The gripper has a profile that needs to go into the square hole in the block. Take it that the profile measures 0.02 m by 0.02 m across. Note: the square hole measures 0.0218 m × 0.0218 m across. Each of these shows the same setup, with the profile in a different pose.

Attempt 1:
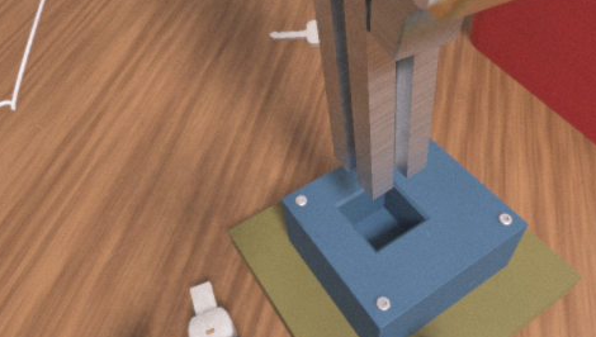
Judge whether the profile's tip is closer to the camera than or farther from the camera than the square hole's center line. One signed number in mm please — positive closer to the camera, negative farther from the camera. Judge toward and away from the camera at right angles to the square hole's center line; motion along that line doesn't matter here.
0.4
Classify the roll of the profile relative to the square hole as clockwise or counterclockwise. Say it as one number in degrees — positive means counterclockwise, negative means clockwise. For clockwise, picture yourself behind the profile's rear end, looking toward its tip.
-0.9
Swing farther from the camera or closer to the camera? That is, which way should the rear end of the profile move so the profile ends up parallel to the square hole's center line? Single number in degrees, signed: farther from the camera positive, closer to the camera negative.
2.8
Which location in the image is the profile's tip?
(379, 161)
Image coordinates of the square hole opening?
(381, 211)
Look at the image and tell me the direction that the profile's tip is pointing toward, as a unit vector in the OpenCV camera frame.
[0.13, 0.60, 0.79]

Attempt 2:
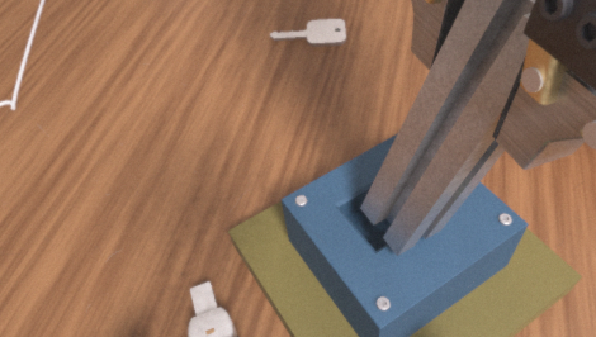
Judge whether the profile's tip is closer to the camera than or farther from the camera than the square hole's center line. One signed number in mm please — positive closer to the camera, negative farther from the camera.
5.3
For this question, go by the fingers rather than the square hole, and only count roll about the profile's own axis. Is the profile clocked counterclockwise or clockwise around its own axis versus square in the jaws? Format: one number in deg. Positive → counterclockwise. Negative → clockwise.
11.6
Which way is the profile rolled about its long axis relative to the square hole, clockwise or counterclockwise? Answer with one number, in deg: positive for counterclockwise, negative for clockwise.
0.4
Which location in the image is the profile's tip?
(400, 219)
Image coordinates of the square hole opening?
(381, 211)
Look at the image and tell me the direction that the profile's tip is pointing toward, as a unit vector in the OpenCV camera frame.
[-0.18, 0.61, 0.77]

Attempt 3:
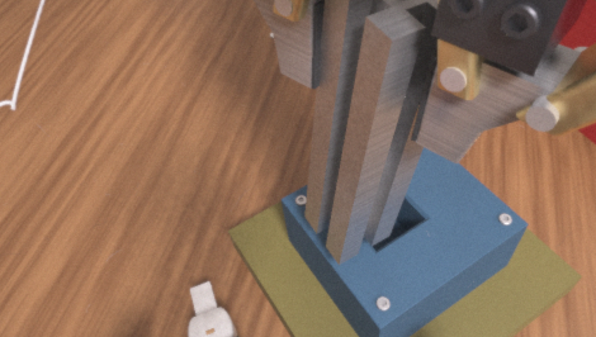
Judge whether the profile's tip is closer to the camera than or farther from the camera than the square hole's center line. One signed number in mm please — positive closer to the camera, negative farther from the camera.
12.3
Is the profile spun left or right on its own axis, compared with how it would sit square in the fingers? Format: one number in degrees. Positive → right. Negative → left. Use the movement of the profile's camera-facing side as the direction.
-19.3
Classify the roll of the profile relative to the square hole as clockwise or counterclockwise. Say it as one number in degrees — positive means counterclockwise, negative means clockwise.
-0.8
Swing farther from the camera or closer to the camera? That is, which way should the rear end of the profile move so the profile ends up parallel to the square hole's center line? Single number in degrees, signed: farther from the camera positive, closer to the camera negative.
1.5
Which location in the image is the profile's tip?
(346, 226)
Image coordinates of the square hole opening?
(381, 211)
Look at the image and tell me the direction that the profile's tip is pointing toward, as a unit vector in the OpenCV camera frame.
[-0.05, 0.61, 0.79]

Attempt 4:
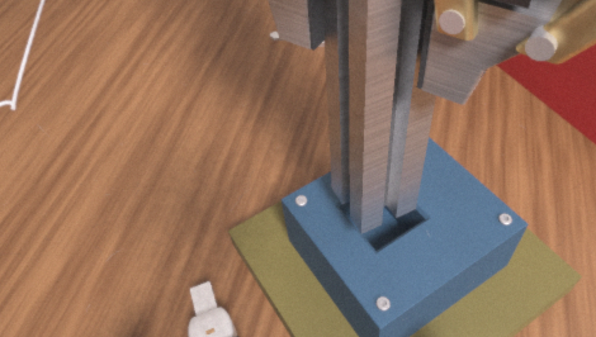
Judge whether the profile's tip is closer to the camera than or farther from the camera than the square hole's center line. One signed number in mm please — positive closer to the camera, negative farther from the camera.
3.9
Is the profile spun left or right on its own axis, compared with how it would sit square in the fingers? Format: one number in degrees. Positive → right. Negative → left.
-30.8
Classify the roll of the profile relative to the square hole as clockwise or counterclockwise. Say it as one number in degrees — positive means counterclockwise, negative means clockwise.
-7.5
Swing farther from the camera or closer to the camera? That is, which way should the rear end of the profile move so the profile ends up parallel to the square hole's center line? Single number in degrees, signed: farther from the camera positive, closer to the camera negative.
0.0
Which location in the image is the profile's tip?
(372, 198)
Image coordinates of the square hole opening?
(381, 211)
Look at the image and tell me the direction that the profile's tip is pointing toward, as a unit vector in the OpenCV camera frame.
[0.07, 0.64, 0.76]

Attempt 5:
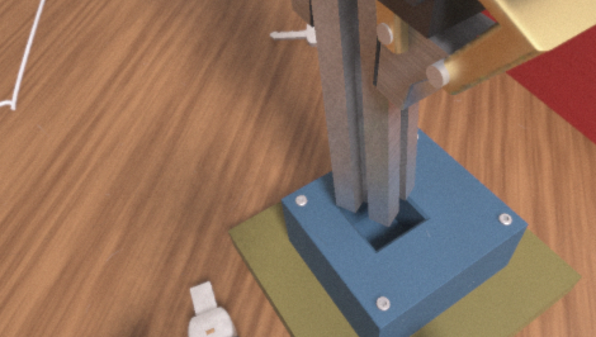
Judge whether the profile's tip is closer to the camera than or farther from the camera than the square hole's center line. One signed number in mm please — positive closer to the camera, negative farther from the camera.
-2.7
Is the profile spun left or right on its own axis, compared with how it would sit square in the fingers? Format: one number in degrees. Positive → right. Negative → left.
24.5
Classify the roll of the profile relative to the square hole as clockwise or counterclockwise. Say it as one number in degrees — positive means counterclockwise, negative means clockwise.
24.5
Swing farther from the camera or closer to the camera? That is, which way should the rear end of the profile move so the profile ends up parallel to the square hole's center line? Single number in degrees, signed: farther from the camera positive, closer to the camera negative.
-4.0
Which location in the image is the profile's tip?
(375, 195)
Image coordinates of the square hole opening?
(381, 211)
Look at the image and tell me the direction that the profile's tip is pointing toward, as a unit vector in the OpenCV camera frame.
[0.12, 0.70, 0.71]

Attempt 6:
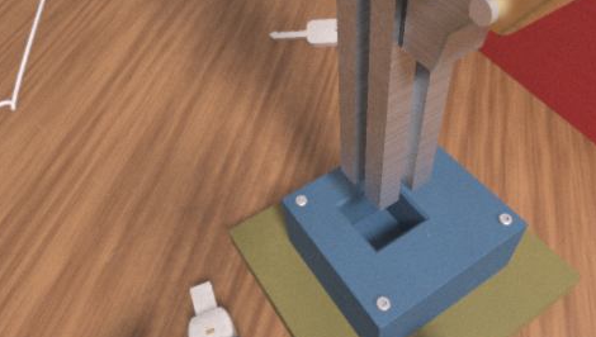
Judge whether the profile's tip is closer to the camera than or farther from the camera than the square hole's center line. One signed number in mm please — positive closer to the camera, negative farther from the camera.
0.0
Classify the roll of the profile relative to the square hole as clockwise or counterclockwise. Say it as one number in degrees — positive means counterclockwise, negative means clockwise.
0.0
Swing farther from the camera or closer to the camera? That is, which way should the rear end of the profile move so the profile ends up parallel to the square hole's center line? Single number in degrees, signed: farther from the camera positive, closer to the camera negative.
0.0
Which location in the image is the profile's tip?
(384, 175)
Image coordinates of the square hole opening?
(381, 211)
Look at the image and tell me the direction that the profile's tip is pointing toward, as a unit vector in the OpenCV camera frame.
[0.07, 0.64, 0.76]

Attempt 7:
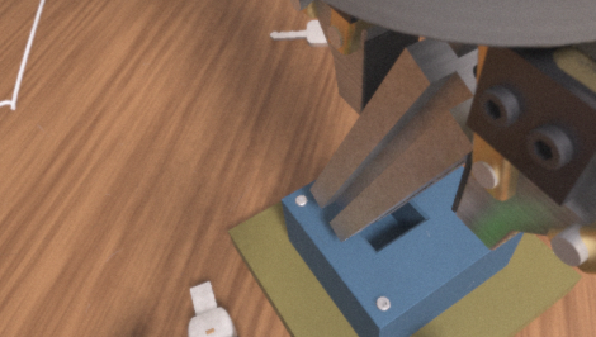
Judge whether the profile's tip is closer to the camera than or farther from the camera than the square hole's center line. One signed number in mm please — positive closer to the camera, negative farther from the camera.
4.4
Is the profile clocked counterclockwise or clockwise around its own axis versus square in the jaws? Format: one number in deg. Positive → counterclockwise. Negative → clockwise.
0.3
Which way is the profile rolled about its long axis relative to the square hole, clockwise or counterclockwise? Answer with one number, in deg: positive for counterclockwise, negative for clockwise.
-1.3
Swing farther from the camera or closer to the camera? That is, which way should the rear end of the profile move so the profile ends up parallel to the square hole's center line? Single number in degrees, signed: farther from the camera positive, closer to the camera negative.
18.7
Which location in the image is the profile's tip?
(350, 201)
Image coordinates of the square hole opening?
(381, 211)
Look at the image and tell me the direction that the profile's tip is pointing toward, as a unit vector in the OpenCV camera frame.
[-0.17, 0.34, 0.93]

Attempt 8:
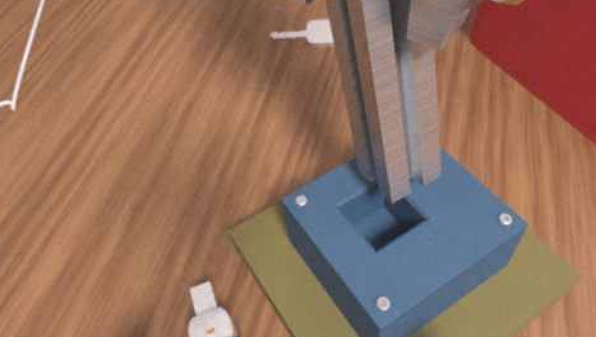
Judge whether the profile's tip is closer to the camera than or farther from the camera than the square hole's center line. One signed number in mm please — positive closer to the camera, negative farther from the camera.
-8.6
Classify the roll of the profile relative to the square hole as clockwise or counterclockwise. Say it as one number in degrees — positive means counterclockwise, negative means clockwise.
-3.9
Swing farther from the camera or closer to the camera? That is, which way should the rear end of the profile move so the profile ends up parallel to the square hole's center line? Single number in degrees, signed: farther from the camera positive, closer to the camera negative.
-8.3
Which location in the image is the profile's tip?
(399, 173)
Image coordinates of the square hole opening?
(381, 211)
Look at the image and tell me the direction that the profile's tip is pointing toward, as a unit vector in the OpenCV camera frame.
[0.21, 0.75, 0.63]
